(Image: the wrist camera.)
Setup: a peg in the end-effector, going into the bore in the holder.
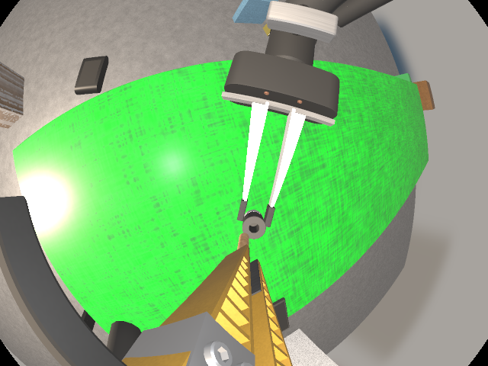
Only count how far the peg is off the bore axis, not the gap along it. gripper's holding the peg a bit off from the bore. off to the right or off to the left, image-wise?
to the left
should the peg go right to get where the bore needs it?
yes
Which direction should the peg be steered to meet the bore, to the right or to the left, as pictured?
It should be steered to the right.
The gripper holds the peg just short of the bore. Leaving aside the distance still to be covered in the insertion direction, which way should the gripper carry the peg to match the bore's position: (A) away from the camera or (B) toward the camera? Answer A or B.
B
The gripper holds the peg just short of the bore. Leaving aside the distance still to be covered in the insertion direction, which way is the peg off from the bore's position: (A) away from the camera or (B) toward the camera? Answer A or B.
A
